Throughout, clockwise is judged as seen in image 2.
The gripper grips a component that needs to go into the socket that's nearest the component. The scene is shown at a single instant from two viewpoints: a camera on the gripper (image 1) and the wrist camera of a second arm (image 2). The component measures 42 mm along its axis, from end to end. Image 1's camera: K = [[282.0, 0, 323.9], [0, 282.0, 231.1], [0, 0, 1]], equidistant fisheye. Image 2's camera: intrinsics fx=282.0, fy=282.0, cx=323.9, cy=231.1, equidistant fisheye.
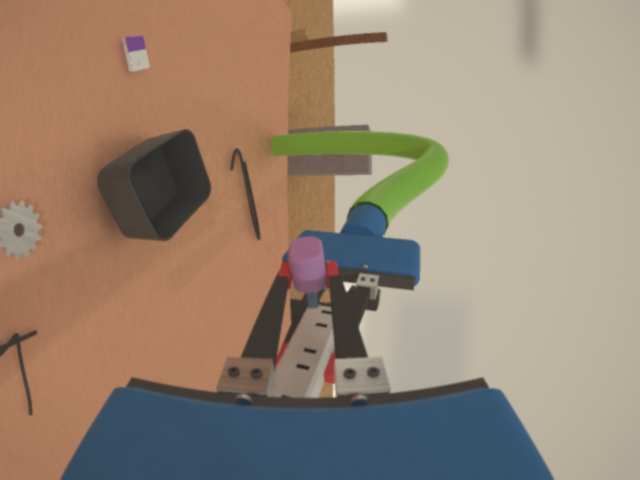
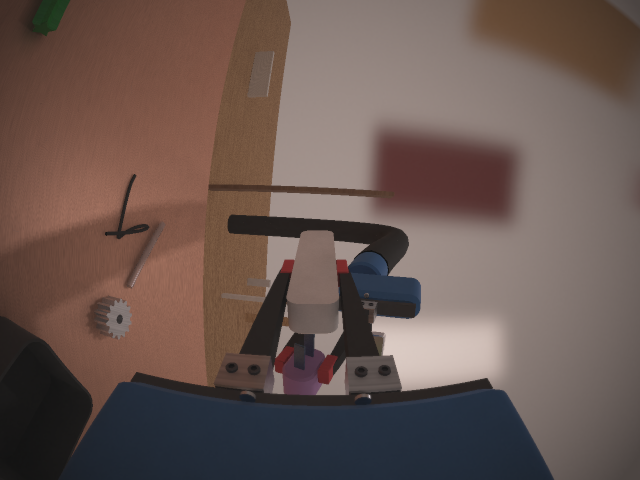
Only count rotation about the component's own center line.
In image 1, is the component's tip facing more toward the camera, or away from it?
Away
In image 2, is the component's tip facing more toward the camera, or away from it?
Toward
